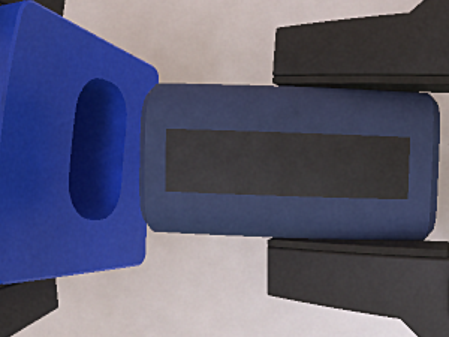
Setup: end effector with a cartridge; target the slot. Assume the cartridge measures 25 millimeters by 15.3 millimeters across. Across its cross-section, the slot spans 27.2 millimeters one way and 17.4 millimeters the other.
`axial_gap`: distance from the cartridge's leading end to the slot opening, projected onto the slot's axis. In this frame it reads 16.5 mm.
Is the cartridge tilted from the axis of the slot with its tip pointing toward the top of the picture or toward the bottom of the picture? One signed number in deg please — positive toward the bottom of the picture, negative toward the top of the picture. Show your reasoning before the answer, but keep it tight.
Tip at (152, 157)
30 mm back along its center line: (322, 163)
If it were straight, that would be at (317, 162)
The difference has a component of 0.6 px toward the bottom of the picture
At about 6.21 px/mm, that's 0.6 / 6.21 = 0.1 mm
Its rear end leans asin(0.1 / 30) = 0° that way
So: 0

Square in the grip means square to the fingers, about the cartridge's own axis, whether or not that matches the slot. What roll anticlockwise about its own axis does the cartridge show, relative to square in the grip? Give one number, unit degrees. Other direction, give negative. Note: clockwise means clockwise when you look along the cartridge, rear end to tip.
3

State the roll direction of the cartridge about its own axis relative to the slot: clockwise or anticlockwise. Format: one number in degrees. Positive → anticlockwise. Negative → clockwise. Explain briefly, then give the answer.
Across its tip, its midline runs from (152, 221) to (154, 91)
Matched to the slot, that would run from (149, 222) to (157, 93)
So it's rolled about 8° anticlockwise
So: 8

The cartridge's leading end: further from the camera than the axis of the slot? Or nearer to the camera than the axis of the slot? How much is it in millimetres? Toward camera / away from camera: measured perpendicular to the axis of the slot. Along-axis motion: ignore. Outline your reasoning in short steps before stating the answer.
Tip at (152, 157), slot at (99, 149)
Gap along the axis ≈ 16.5 mm
Pushed straight in, it lands at (82, 154)
Its miss has a component of 17.2 px nearer to the camera
Scale that way ≈ 3.14 px/mm
Offset = 17.2 / 3.14 = 5.5 mm
So: Nearer, 5.5 mm

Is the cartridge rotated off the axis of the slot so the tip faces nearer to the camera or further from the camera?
Nearer

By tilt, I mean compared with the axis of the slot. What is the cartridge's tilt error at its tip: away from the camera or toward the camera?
The tip is off by 13° toward the camera.

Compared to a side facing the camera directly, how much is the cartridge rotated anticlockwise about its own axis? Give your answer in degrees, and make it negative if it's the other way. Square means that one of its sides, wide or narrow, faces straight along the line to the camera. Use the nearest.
3

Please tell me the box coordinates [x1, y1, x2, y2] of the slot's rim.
[68, 78, 126, 219]

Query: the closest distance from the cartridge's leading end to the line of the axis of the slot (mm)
5.6 mm
